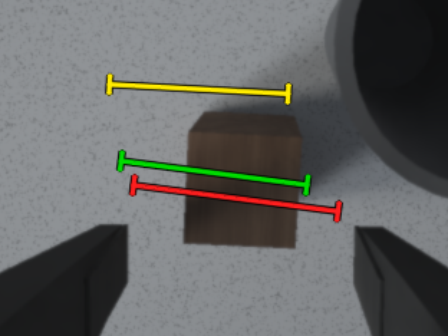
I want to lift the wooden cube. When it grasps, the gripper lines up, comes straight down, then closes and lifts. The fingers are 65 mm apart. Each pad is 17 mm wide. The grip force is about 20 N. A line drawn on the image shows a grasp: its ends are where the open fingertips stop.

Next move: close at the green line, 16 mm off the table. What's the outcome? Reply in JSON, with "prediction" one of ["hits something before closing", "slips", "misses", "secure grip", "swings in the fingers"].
{"prediction": "secure grip"}
